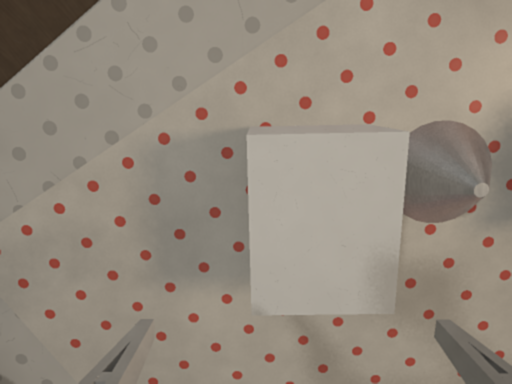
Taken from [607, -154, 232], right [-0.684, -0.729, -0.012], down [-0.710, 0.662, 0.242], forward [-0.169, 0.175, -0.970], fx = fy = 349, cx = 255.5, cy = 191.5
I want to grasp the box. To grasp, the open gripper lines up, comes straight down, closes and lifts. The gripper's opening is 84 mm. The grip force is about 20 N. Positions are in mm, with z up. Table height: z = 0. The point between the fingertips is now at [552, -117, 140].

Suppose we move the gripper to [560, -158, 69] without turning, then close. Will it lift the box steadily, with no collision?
No

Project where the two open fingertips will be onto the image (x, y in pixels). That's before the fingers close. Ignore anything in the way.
[244, 173] and [421, 173]

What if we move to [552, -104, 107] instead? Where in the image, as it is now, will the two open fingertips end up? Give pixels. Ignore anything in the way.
[156, 296] and [366, 296]

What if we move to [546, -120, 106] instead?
[194, 279] and [406, 279]

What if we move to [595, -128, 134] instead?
[78, 199] and [365, 198]
